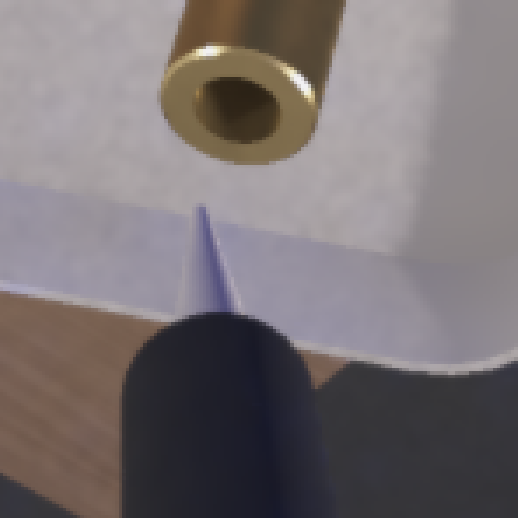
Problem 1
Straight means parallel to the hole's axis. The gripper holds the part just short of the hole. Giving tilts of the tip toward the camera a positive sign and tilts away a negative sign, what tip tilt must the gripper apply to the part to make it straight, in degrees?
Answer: +31°
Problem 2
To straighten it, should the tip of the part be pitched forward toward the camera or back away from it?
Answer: The tip should be pitched forward toward the camera.
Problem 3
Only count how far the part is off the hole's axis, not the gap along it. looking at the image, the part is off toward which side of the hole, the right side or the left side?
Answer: the left side
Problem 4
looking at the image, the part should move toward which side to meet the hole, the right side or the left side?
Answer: the right side
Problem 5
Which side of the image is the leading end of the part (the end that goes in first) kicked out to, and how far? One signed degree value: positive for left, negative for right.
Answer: 6°
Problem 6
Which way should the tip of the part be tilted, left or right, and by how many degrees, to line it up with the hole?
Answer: Right, 6 degrees
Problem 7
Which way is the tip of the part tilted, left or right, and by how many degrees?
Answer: Left, 6 degrees
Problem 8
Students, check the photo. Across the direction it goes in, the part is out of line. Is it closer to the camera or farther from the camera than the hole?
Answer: Closer
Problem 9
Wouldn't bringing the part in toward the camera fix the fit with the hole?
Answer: No
